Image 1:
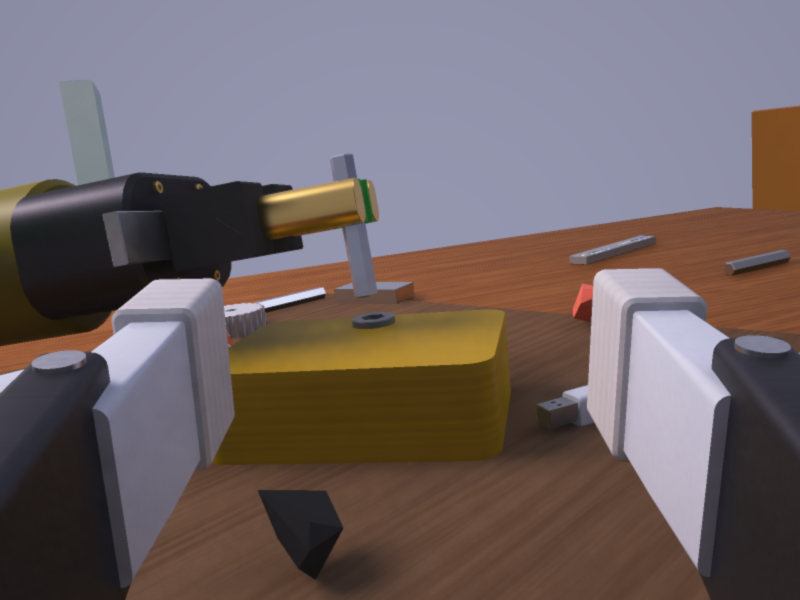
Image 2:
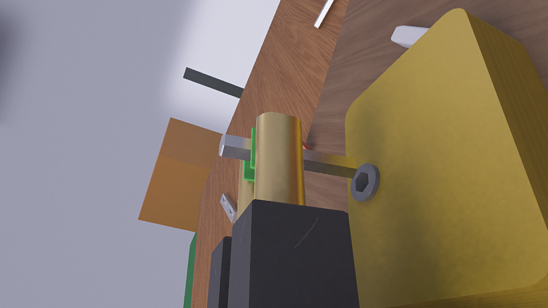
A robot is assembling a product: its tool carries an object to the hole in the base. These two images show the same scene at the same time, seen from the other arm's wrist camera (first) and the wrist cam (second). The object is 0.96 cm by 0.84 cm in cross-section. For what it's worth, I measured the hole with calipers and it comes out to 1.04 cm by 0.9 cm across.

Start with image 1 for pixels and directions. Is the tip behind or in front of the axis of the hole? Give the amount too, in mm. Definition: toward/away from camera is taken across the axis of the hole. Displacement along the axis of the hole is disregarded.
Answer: In front, 6.9 mm
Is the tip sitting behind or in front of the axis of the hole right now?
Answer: In front
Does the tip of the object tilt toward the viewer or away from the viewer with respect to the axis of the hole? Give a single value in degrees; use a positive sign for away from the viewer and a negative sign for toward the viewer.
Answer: -6
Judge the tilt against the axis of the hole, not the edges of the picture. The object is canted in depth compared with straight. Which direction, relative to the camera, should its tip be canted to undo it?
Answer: Away from the camera
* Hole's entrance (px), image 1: (373, 317)
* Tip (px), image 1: (366, 296)
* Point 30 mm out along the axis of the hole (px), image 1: (364, 244)
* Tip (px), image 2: (352, 168)
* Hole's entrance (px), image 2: (361, 181)
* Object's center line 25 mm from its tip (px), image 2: (297, 158)
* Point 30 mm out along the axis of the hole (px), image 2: (302, 163)
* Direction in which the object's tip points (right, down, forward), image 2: [0.94, 0.17, 0.29]
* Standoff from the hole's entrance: 10.2 mm
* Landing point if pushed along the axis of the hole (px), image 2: (372, 175)
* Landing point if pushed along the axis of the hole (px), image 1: (369, 321)
